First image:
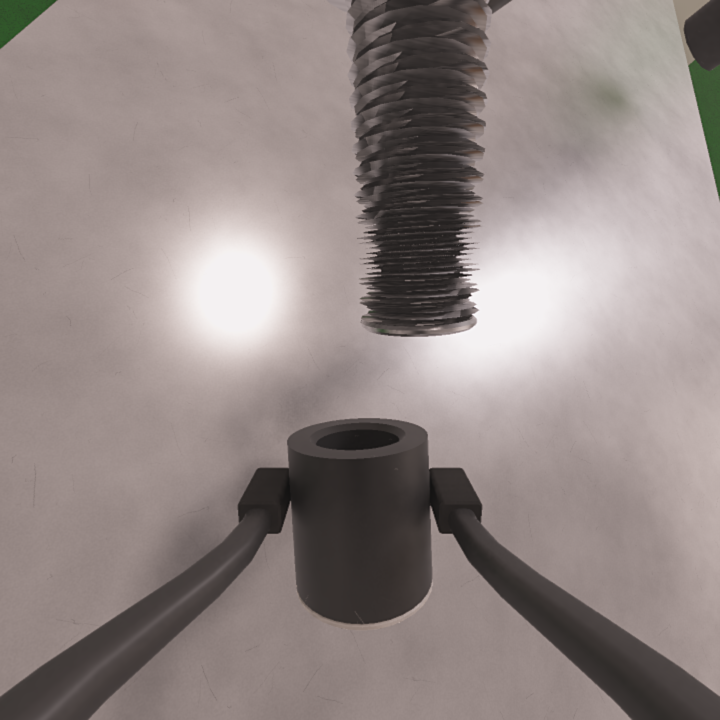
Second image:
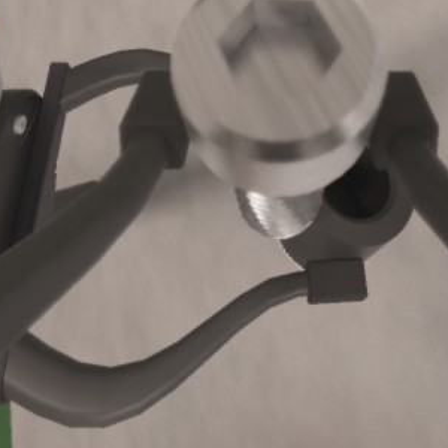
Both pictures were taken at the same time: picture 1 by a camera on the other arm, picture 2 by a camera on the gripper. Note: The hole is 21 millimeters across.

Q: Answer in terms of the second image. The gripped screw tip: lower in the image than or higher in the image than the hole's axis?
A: lower

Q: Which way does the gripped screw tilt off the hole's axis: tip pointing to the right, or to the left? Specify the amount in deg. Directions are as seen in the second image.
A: right, 11°

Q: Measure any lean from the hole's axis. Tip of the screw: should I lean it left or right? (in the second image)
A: Left.

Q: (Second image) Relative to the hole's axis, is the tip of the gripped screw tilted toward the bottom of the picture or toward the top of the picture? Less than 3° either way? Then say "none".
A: none

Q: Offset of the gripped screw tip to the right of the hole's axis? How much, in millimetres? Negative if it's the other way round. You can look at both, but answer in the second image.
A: -27.7

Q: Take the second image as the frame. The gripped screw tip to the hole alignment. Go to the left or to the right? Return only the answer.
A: right
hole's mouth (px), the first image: [357, 434]
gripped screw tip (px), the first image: [417, 325]
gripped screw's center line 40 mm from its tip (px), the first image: [417, 44]
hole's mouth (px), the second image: [356, 176]
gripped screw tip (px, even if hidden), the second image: [279, 191]
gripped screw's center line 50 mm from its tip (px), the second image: [279, 94]
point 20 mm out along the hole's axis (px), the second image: [379, 150]
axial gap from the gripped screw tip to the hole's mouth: 26.6 mm
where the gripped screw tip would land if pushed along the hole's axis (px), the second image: [259, 224]
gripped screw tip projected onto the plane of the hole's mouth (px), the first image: [422, 477]
